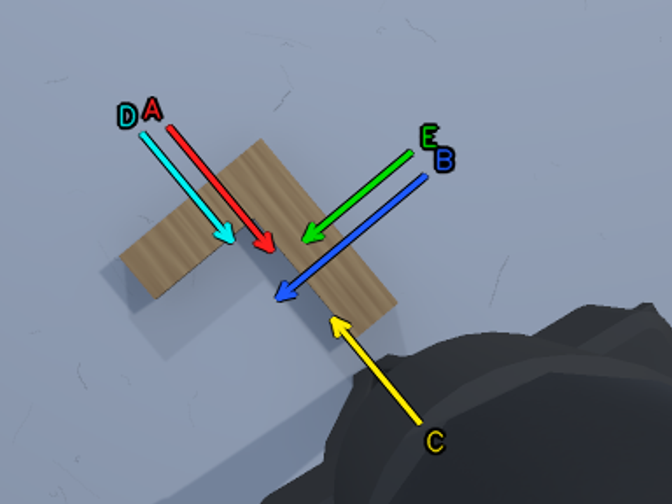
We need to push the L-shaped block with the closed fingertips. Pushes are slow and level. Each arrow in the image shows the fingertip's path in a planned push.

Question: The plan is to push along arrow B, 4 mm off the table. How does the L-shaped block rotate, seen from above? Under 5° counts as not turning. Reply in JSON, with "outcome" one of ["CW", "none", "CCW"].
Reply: {"outcome": "CW"}
